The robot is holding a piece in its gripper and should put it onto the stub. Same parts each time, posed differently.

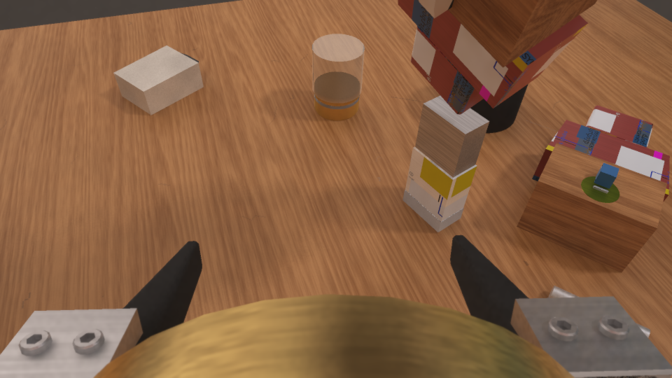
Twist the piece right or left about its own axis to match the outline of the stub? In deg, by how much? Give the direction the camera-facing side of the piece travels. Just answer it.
right, 1°
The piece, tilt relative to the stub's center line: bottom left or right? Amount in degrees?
left, 4°
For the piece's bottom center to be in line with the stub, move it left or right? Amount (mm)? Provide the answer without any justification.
right, 4.6 mm
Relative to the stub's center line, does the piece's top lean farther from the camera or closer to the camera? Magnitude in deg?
closer, 26°
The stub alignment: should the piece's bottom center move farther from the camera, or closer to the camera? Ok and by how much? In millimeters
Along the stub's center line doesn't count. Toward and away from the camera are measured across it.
farther, 1.5 mm
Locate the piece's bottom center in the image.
(453, 74)
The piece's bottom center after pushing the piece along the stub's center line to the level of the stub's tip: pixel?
(444, 112)
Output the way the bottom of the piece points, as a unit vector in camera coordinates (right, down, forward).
[0.05, 0.29, 0.96]

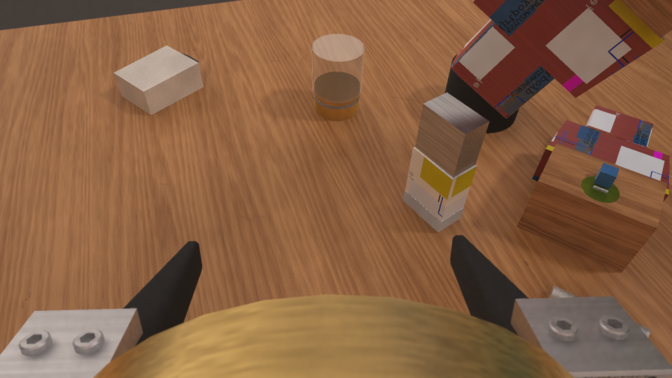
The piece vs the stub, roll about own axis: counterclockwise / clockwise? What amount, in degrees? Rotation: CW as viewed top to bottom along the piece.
counterclockwise, 29°
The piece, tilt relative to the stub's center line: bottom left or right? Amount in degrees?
left, 31°
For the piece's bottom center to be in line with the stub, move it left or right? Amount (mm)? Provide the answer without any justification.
left, 7.3 mm
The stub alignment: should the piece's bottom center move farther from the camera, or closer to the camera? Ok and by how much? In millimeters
closer, 5.2 mm
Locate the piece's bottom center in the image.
(481, 84)
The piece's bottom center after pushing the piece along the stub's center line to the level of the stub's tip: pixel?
(474, 109)
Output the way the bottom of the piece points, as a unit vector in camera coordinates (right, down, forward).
[-0.55, 0.55, 0.63]

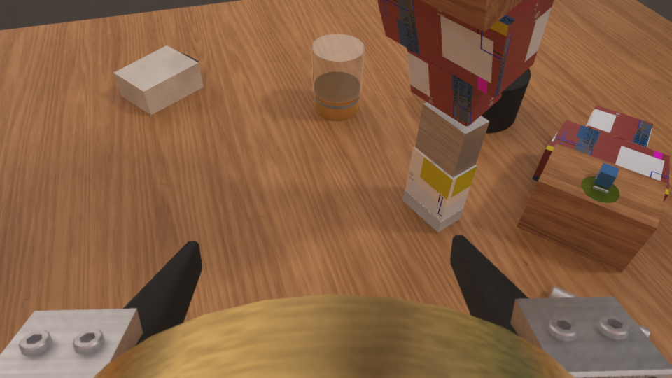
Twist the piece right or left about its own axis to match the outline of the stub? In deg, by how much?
left, 4°
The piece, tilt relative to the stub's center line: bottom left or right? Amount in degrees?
right, 9°
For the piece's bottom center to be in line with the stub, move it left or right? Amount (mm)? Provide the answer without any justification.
right, 2.3 mm
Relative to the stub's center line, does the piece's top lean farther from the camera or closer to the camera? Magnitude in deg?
closer, 14°
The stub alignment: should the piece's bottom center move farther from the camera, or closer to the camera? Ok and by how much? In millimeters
farther, 4.5 mm
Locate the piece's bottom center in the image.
(454, 93)
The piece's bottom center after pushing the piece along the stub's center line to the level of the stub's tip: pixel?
(448, 117)
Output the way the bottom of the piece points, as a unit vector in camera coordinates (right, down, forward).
[0.20, 0.54, 0.82]

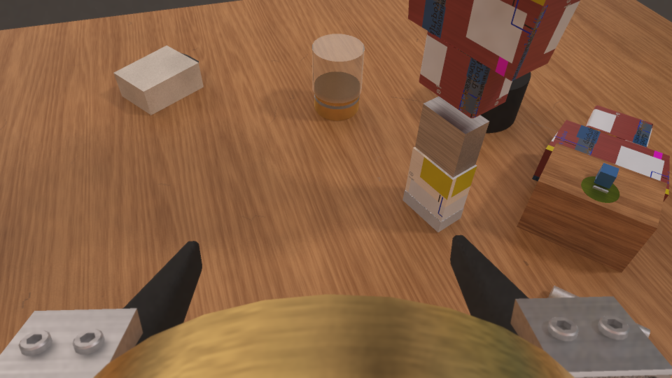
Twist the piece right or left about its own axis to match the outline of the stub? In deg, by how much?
0°
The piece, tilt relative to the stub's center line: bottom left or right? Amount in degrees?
0°
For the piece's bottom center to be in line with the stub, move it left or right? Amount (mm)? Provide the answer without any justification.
0.0 mm
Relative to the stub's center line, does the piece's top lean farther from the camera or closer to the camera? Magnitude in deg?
0°
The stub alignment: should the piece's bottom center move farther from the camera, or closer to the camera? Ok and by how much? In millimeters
0.0 mm
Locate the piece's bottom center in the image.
(461, 91)
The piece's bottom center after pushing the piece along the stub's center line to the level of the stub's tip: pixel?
(455, 112)
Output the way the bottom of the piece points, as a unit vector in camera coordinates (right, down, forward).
[-0.02, 0.69, 0.73]

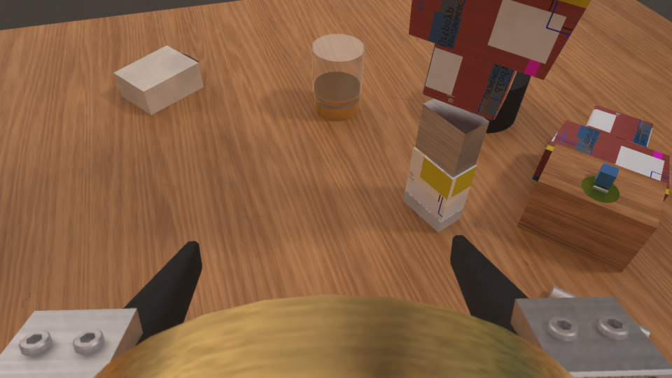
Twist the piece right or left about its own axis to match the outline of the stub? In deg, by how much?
left, 25°
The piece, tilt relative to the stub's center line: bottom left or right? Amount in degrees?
left, 3°
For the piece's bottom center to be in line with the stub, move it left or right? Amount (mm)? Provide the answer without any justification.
left, 1.8 mm
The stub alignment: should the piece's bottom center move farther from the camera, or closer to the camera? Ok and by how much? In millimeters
closer, 1.3 mm
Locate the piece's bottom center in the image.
(464, 94)
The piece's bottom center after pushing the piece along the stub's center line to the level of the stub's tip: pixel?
(460, 111)
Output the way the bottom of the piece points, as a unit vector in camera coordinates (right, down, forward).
[-0.08, 0.68, 0.73]

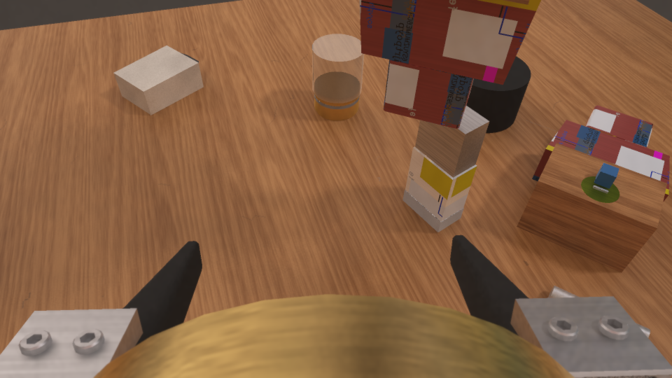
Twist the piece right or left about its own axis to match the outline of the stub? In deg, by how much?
left, 33°
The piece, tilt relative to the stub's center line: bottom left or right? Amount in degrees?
0°
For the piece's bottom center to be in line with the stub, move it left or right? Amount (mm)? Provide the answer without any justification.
right, 12.7 mm
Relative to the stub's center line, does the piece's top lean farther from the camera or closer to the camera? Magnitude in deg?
0°
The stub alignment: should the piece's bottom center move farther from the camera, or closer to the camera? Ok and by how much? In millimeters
farther, 9.5 mm
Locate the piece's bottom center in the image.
(425, 105)
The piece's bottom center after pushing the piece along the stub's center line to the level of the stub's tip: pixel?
(422, 119)
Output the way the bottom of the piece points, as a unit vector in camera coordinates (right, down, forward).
[-0.03, 0.69, 0.73]
